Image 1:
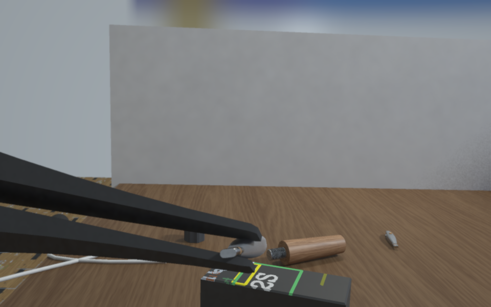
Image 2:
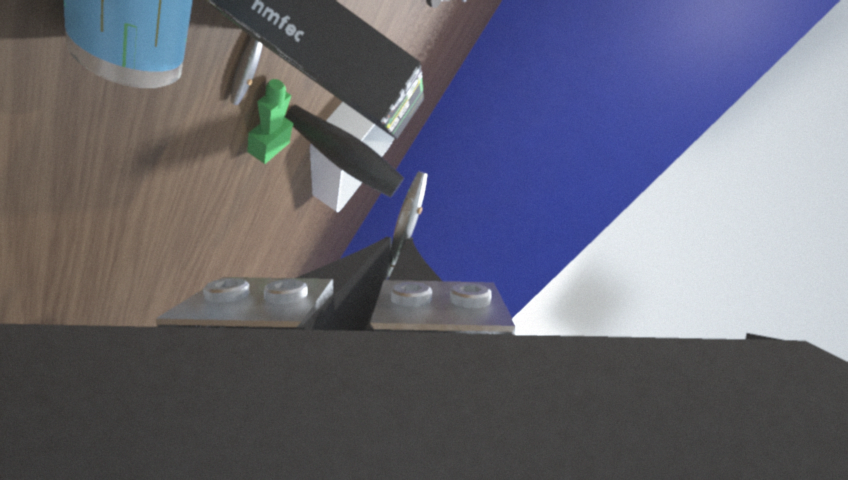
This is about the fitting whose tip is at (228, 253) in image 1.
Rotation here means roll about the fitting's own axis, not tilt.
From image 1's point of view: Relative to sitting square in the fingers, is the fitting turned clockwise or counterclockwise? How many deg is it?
counterclockwise, 17.3°
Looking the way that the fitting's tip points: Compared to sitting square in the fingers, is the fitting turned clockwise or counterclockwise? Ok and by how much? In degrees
clockwise, 17.3°
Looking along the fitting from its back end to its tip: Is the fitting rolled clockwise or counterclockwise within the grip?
clockwise
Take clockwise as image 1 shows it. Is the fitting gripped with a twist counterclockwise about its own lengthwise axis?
yes
